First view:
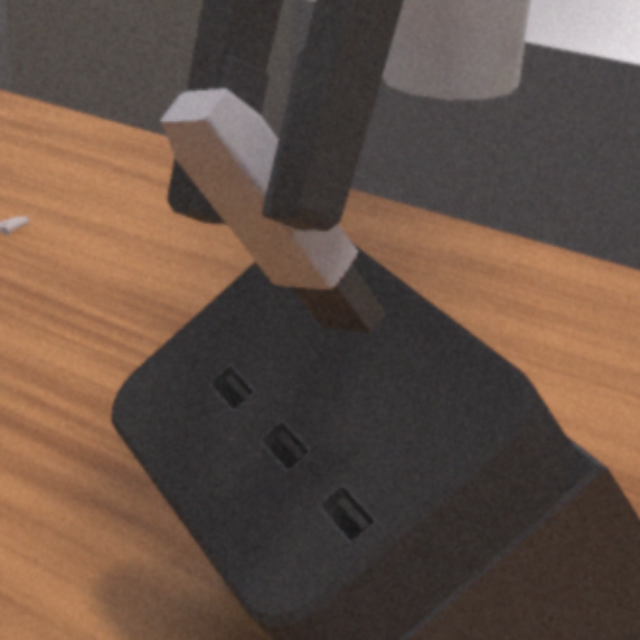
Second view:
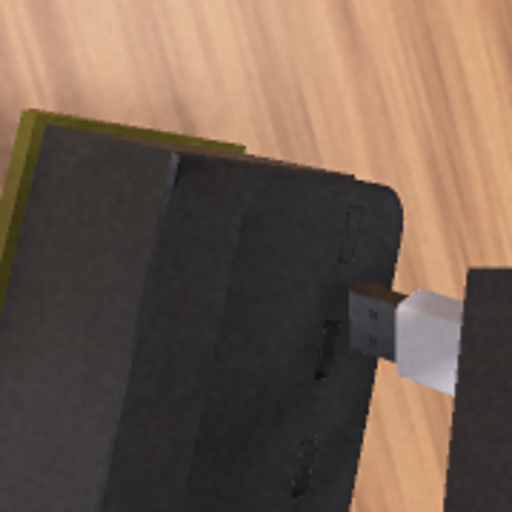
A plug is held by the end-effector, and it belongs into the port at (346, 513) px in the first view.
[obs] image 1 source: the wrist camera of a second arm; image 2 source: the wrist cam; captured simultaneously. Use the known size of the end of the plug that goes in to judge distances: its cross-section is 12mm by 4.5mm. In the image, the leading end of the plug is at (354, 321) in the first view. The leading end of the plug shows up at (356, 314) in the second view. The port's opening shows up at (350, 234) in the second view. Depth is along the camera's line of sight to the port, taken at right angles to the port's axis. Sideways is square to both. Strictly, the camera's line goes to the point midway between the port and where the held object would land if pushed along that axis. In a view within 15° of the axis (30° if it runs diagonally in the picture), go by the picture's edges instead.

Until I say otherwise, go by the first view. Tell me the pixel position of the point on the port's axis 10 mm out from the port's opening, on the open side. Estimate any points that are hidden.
(316, 477)
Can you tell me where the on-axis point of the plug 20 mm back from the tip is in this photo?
(288, 233)
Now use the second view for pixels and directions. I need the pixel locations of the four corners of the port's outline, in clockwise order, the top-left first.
(348, 206), (362, 207), (351, 262), (337, 262)
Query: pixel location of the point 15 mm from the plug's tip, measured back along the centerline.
(421, 335)
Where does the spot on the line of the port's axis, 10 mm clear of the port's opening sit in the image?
(386, 243)
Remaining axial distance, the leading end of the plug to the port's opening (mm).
19.9 mm
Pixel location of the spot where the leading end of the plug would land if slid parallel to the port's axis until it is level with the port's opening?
(276, 290)
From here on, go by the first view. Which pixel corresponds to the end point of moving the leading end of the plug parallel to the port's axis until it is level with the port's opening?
(411, 398)
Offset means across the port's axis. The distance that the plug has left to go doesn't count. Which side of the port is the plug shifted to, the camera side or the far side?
The far side, 13.3 mm.
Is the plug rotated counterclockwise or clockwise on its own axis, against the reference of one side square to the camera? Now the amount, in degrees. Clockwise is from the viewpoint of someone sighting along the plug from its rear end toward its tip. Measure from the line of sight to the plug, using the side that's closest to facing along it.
29° counterclockwise
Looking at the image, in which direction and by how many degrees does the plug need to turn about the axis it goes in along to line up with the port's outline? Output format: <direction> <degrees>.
clockwise 22
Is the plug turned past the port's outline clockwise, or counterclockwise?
counterclockwise
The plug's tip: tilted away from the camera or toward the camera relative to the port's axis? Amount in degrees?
1° toward
